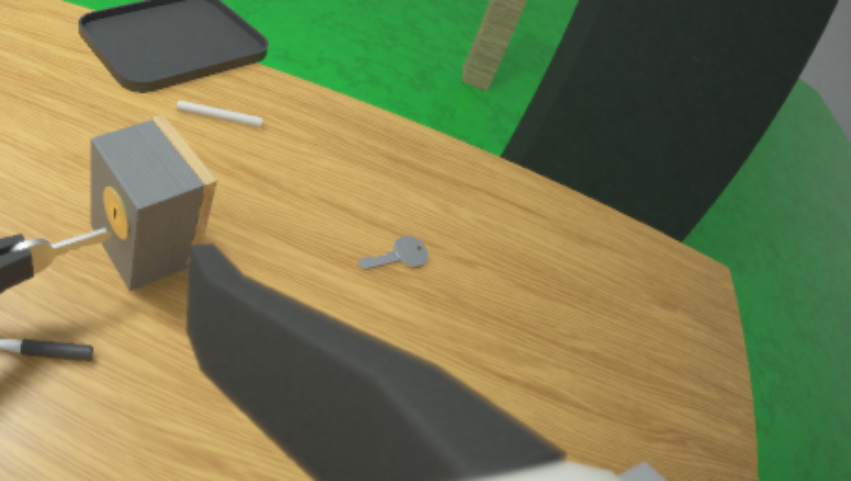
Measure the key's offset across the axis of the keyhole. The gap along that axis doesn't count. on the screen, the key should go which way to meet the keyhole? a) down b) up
b

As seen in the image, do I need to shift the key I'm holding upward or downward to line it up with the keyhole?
upward
